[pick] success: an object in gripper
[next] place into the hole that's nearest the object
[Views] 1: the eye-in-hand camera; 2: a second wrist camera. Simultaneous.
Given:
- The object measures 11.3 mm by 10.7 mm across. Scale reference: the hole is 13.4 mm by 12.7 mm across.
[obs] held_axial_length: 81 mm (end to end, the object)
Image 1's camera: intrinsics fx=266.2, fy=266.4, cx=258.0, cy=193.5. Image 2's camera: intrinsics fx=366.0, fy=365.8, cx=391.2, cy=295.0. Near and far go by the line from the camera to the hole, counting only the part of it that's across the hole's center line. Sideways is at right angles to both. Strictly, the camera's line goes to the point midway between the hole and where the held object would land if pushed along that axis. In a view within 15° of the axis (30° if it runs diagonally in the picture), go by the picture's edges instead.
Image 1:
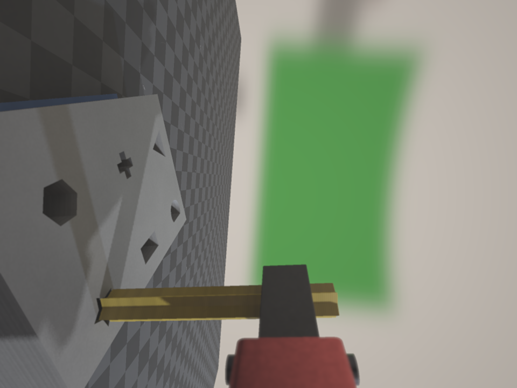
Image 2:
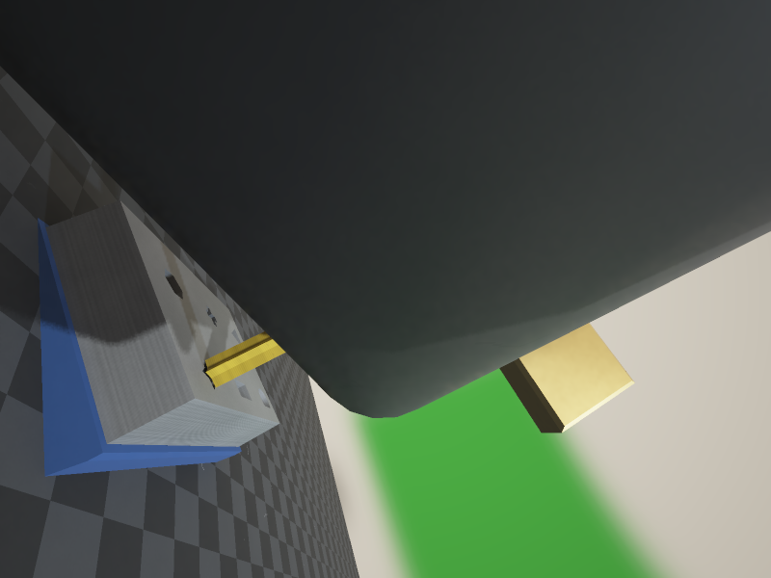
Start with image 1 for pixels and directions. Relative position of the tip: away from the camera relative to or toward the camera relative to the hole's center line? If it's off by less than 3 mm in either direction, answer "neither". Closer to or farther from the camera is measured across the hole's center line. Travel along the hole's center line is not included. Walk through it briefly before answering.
Image 1: tip at [107, 306], hole at [106, 308]
Image 2: tip at [211, 374], hole at [210, 374]
Let g be the gap along the axis, d the offset away from image 1's camera, and s the offset downward in image 1
s ≈ -0.5 mm
In image 1 it looks 0.5 mm out along the axis: 0.83 g + 0.55 d = 0.5
In image 2 it looks 0.3 mm across the axis (down is positive): 0.9 d + 0.43 s = 0.3
Solving: g = 0.2 mm, d = 0.6 mm
So: neither
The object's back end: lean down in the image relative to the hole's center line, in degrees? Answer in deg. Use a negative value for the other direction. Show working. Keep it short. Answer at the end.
Tip at [107, 306]
50 mm back along its center line: [245, 303]
If it were straight, that would be at [245, 299]
The difference has a component of 3.2 px down in the image
At about 3.12 px/mm, that's 3.2 / 3.12 = 1.0 mm
Its back end leans asin(1.0 / 50) = 1° that way, so its tip points up in the image
So: 1
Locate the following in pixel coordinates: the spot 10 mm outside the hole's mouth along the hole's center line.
[132, 306]
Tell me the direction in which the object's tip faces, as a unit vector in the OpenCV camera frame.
[-1.00, 0.06, 0.08]
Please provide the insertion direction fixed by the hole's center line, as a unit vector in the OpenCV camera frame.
[-0.99, 0.08, 0.08]
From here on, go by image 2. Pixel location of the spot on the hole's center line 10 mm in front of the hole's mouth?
[236, 361]
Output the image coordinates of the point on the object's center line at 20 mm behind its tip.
[263, 349]
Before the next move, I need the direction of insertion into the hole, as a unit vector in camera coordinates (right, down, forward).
[-0.86, 0.45, -0.24]
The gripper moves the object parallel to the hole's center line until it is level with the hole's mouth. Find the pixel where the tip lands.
[211, 375]
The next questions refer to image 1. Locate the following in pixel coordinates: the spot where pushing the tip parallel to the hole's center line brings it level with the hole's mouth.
[107, 306]
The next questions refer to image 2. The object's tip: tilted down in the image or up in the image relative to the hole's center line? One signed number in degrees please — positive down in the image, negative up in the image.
-1
